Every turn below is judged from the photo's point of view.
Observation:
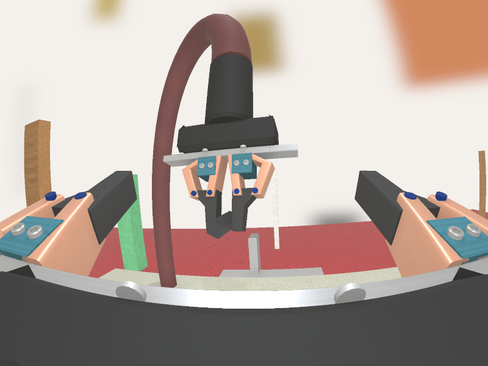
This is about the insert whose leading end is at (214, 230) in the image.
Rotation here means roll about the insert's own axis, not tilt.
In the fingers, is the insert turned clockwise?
Yes
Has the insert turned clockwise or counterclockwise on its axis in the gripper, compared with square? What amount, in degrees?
Clockwise, 26 degrees
